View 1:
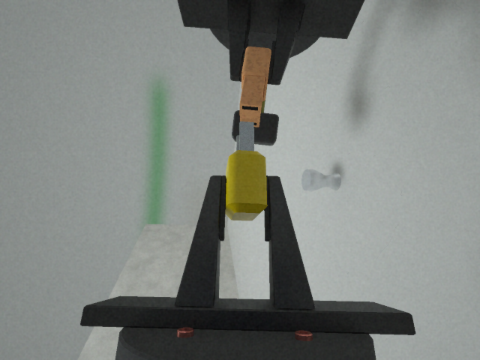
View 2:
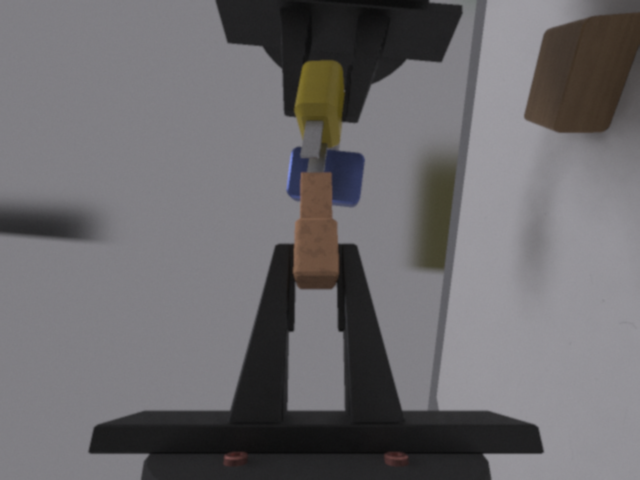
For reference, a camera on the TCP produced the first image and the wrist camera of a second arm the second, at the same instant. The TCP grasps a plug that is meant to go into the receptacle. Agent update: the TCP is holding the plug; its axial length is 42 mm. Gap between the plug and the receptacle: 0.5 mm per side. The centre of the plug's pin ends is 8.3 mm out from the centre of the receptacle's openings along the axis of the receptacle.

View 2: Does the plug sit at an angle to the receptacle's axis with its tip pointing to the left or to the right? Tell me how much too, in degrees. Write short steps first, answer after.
Tip at (312, 167)
30 mm back along its center line: (322, 103)
If it were straight, that would be at (312, 104)
The difference has a component of 9.5 px to the right
At about 2.51 px/mm, that's 9.5 / 2.51 = 3.8 mm
Its rear end leans asin(3.8 / 30) = 7° that way, so its tip points to the left
Answer: left, 7 degrees
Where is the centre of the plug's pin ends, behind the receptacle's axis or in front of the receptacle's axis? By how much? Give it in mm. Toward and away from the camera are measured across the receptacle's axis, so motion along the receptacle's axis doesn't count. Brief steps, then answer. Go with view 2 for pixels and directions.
Tip at (312, 167), receptacle at (316, 186)
Gap along the axis ≈ 8.3 mm
Pushed straight in, it lands at (312, 187)
Its miss has a component of 1.4 px away from the viewer
Scale that way ≈ 1.44 px/mm
Offset = 1.4 / 1.44 = 1.0 mm
Answer: behind, 1.0 mm
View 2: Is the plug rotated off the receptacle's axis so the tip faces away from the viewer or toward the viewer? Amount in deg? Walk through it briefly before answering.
Tip at (312, 167)
30 mm back along its center line: (322, 103)
If it were straight, that would be at (312, 104)
The difference has a component of 0.7 px toward the viewer
At about 1.89 px/mm, that's 0.7 / 1.89 = 0.4 mm
Its rear end leans asin(0.4 / 30) = 1° that way, so its tip points away from the viewer
Answer: away, 1 degree
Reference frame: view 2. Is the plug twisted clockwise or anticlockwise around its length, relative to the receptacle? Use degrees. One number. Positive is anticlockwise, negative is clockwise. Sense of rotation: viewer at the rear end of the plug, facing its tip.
-8
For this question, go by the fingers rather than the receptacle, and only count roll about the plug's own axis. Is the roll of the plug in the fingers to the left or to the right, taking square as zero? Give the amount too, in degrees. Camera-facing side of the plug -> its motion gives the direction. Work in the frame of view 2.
left, 8 degrees
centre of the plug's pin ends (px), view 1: (244, 129)
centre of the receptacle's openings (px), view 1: (249, 116)
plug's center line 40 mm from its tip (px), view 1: (244, 212)
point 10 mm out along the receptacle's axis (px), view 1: (247, 133)
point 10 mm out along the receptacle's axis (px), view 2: (316, 162)
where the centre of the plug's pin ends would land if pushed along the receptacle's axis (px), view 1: (247, 114)
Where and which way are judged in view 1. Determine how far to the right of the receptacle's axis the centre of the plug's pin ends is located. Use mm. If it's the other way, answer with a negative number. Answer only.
-1.5
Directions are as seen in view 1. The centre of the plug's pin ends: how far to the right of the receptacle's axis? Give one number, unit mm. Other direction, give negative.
-1.5
